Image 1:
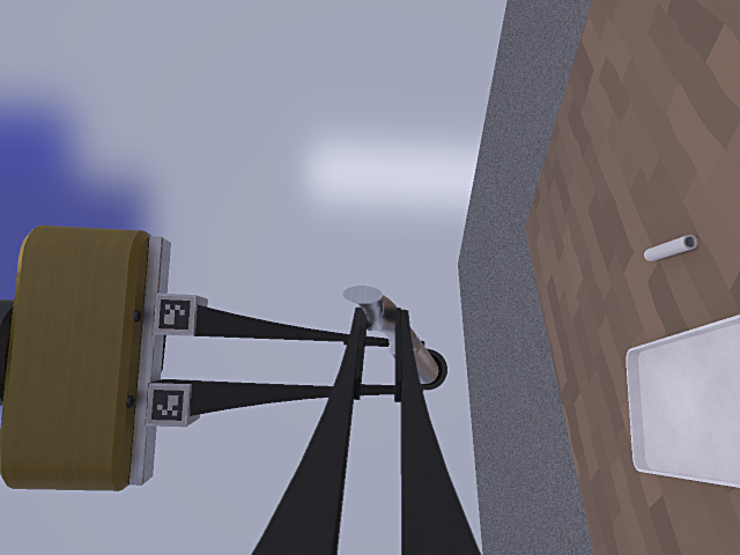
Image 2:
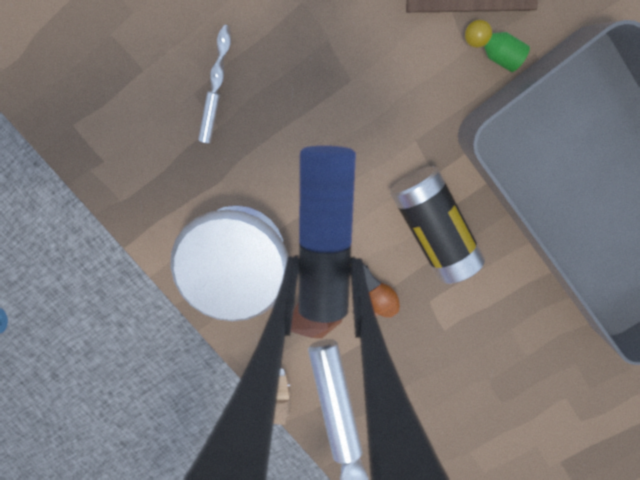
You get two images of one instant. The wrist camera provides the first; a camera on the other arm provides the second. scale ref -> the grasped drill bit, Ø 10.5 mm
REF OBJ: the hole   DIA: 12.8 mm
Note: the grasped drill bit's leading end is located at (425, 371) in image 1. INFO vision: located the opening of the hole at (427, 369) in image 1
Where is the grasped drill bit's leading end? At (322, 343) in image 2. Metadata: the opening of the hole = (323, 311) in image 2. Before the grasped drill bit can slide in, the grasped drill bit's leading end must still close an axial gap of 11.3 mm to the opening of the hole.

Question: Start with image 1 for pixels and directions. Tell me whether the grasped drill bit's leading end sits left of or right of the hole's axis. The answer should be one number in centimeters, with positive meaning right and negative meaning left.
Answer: -0.15
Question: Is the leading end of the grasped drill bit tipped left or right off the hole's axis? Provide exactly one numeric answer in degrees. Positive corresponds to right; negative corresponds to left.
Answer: 14
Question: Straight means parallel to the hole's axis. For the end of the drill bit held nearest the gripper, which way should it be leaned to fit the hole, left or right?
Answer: right
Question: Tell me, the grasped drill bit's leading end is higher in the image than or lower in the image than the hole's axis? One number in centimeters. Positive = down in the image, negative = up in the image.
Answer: 0.00
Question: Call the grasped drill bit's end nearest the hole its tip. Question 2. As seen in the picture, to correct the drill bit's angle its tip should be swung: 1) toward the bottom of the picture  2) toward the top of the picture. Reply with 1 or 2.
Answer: 2
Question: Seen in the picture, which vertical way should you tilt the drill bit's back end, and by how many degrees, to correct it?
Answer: Down, 15°
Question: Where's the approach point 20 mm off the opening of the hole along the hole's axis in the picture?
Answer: (431, 372)
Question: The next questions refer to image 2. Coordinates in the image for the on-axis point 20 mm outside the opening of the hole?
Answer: (321, 362)
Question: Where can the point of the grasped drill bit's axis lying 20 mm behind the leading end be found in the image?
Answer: (335, 399)
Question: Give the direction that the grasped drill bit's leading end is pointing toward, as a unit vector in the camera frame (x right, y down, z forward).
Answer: [-0.22, -0.97, -0.07]
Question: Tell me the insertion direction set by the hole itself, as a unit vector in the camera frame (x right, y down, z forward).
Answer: [0.02, -0.94, -0.33]
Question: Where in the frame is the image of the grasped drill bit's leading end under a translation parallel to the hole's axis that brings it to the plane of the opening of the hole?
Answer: (323, 313)
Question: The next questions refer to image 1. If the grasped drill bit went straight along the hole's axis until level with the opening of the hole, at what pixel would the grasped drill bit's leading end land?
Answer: (423, 369)
